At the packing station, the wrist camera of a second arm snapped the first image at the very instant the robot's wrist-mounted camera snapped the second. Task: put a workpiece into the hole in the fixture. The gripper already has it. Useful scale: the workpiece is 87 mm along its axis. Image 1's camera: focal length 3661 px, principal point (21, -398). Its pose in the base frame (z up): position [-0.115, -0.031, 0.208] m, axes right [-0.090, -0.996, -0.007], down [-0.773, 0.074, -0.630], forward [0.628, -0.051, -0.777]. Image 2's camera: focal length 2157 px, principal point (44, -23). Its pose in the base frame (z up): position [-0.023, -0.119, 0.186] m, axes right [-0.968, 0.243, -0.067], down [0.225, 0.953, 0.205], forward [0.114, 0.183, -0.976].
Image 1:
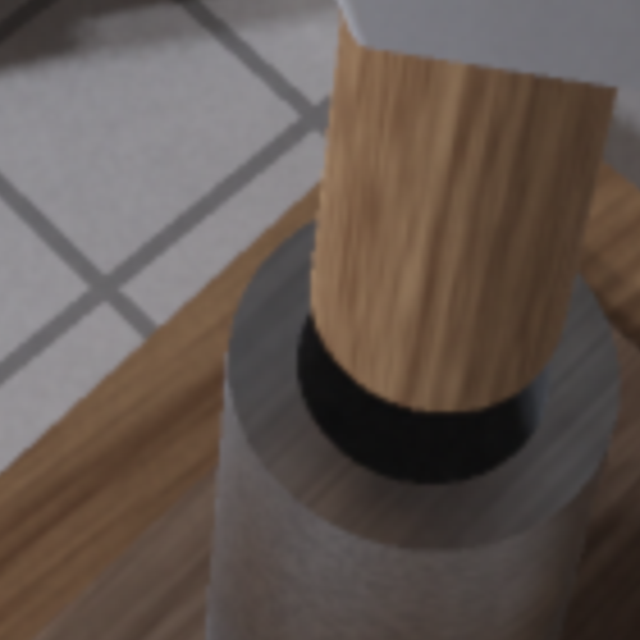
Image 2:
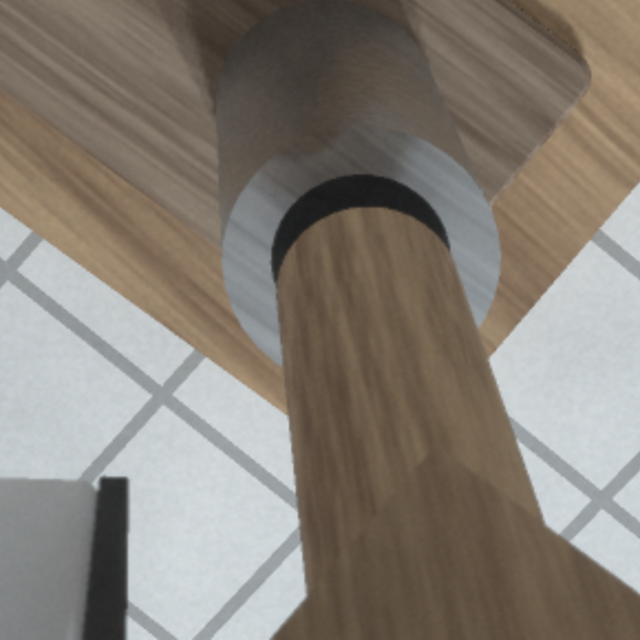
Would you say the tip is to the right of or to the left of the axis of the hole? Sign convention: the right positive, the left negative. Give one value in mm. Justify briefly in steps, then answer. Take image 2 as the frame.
Tip at (366, 285), hole at (360, 260)
Gap along the axis ≈ 6.2 mm
Pushed straight in, it lands at (359, 258)
Its miss has a component of 0.3 px to the left
Scale that way ≈ 12.84 px/mm
Offset = 0.3 / 12.84 = 0.0 mm
So: 0.0
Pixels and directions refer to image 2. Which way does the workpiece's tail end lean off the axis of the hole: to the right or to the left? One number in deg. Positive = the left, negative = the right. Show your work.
Tip at (366, 285)
50 mm back along its center line: (438, 610)
If it were straight, that would be at (440, 610)
The difference has a component of 1.9 px to the left
At about 19.01 px/mm, that's 1.9 / 19.01 = 0.1 mm
Its tail end leans asin(0.1 / 50) = 0° that way
So: 0
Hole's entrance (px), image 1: (423, 367)
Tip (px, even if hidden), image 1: (435, 312)
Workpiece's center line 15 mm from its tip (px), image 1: (459, 170)
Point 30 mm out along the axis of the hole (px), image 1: (471, 80)
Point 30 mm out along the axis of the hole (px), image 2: (395, 413)
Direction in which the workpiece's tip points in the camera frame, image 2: [0.07, -0.20, 0.98]
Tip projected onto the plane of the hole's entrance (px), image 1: (426, 366)
